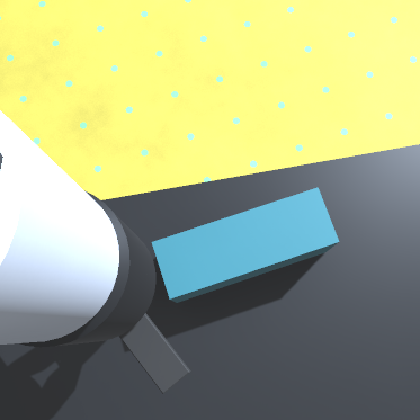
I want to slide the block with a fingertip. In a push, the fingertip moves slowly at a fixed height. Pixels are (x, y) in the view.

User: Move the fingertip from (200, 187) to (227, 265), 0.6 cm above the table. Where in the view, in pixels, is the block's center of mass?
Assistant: (244, 247)

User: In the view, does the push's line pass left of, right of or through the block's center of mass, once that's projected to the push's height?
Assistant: Left of it

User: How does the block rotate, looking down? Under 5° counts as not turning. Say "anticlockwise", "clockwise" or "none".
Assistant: anticlockwise
